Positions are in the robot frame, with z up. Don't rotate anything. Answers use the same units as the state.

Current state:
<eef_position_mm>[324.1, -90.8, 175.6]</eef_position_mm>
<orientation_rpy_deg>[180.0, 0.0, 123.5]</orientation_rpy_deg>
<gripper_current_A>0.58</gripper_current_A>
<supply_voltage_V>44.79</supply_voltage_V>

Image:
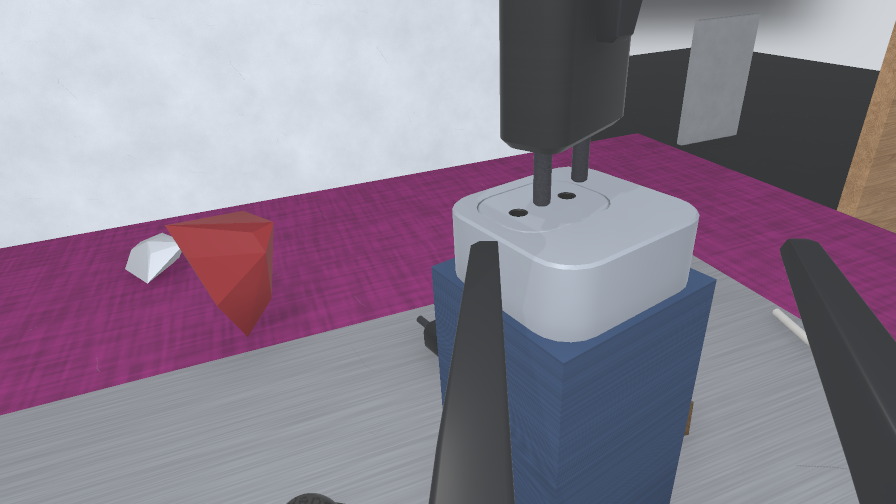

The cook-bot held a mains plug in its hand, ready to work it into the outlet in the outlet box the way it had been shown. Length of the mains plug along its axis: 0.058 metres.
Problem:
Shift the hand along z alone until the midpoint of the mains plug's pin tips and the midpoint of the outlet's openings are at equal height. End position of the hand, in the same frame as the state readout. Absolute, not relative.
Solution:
[324.1, -90.8, 165.1]
